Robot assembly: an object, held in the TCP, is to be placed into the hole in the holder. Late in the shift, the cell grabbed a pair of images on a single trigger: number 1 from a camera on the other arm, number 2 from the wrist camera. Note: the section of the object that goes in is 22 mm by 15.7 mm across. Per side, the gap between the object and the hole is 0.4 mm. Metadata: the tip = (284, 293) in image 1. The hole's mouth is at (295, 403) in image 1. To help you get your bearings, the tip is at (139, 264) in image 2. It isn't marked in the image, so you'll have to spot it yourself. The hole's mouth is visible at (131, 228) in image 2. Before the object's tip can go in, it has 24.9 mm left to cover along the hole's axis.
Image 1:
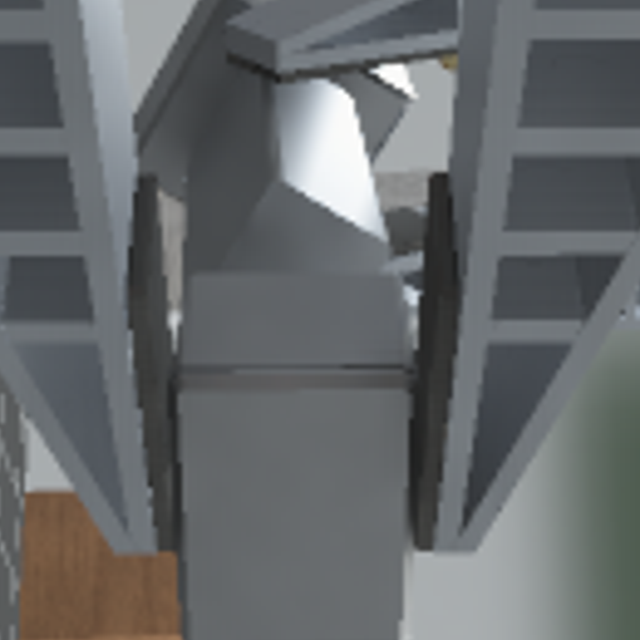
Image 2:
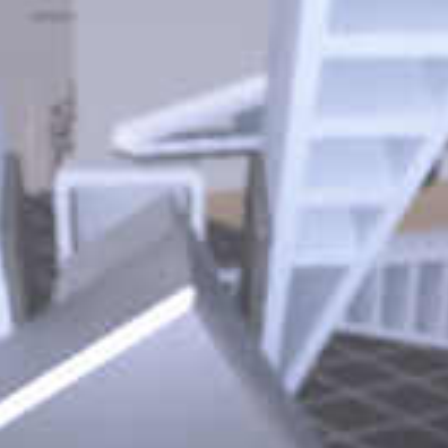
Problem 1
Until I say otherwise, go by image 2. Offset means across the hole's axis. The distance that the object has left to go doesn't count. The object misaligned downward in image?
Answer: Yes
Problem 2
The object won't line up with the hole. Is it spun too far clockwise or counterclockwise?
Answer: It's spun 32° too far counterclockwise.
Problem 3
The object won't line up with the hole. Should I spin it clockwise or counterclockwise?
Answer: Spin it 32° clockwise.
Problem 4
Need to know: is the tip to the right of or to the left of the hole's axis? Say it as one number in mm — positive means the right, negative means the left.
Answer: 1.7
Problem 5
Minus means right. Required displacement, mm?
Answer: 1.7 mm
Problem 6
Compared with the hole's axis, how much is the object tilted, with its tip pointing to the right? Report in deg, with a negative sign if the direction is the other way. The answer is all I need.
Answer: 0
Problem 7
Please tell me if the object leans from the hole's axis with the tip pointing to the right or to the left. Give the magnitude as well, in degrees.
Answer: 0°
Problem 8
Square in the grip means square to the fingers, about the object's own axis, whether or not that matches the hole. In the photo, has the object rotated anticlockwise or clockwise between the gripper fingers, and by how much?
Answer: It has rotated 32° anticlockwise between the fingers.
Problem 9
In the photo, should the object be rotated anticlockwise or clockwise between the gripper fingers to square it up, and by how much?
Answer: It should be rotated 32° clockwise between the fingers.
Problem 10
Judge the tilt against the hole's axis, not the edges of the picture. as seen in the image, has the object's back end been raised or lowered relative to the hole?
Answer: it's been lowered.
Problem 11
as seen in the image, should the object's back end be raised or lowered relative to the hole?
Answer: it should be raised.
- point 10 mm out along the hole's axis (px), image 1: (295, 362)
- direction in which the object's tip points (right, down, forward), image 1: [0.06, 0.54, -0.84]
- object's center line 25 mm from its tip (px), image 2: (140, 310)
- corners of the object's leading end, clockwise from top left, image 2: (59, 261), (169, 189), (220, 268), (111, 336)
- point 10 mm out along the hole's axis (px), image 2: (130, 239)
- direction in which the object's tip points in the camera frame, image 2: [-0.04, -0.43, 0.90]
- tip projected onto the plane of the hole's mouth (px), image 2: (139, 235)
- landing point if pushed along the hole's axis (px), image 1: (282, 388)
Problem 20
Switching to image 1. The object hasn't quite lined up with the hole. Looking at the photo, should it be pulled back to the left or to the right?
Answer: It should be pulled back to the right.
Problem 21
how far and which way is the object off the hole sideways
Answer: 1.4 mm left
